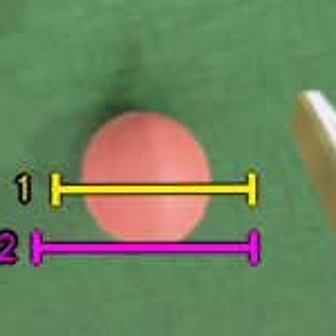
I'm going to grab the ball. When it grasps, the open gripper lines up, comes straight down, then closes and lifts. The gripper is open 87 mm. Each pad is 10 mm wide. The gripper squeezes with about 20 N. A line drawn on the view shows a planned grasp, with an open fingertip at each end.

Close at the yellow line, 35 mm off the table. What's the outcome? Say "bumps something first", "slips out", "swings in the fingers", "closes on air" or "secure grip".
secure grip
